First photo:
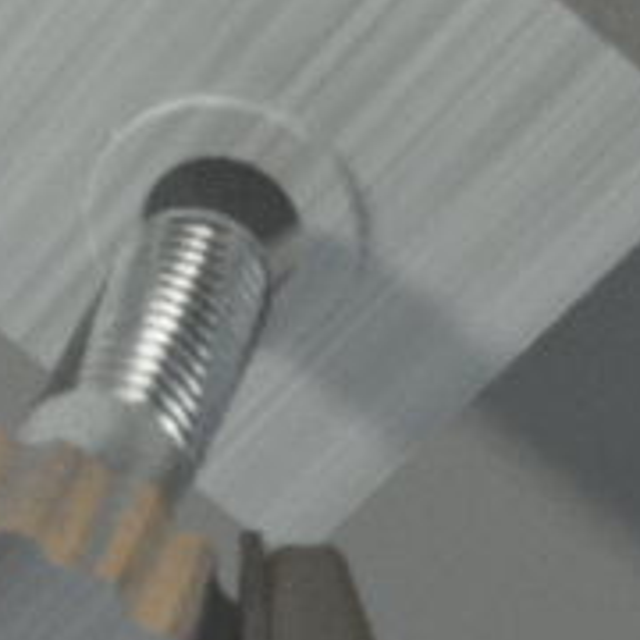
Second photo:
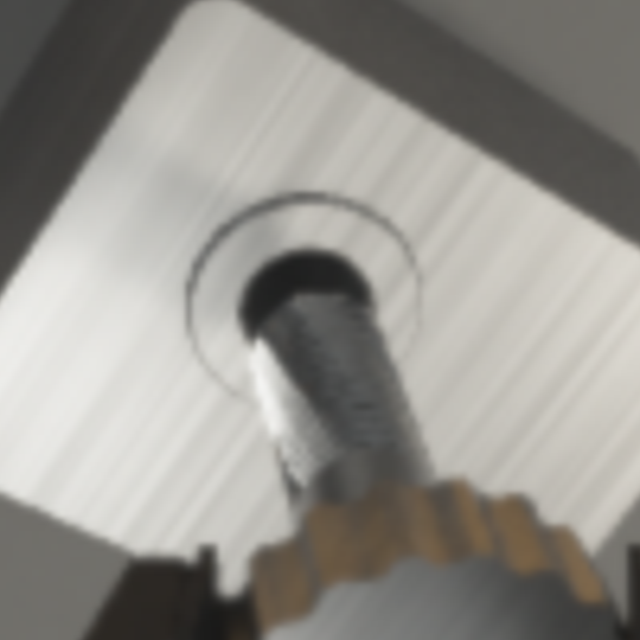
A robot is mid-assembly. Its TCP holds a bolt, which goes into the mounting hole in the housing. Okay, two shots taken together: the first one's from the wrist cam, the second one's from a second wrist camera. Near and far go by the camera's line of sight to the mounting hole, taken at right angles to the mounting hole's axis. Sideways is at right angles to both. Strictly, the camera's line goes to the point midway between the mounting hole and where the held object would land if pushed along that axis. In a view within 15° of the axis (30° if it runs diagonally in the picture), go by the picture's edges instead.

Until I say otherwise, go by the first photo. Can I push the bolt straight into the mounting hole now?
Yes. It's lined up and straight, so push it straight in.
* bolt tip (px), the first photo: (197, 279)
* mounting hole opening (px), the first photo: (221, 232)
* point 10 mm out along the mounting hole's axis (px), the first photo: (183, 306)
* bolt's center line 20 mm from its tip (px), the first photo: (111, 447)
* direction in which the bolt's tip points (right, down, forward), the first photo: [0.24, -0.55, 0.80]
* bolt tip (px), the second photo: (319, 351)
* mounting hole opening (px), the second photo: (307, 310)
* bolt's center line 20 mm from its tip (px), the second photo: (363, 493)
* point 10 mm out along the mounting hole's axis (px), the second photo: (326, 373)
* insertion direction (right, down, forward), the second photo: [-0.24, -0.55, 0.80]
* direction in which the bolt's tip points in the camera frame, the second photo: [-0.24, -0.55, 0.80]
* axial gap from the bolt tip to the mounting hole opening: 6.5 mm
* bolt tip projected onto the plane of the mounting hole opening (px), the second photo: (307, 311)
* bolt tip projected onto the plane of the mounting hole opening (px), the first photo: (221, 231)
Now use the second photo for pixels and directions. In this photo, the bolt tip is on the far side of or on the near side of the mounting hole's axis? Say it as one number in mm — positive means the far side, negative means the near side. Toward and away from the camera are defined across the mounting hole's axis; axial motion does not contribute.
0.0
